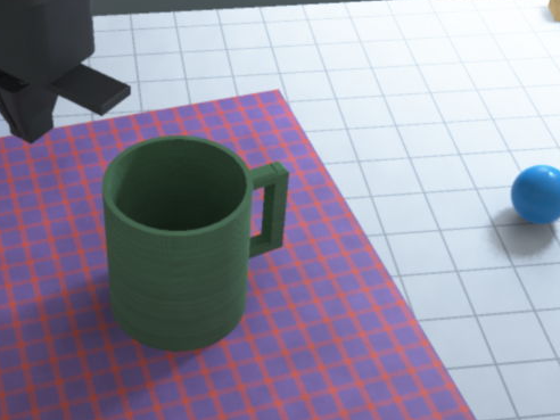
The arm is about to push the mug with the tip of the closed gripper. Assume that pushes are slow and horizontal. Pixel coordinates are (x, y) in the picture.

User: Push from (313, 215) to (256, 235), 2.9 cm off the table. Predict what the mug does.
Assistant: It slides along with almost no turn.
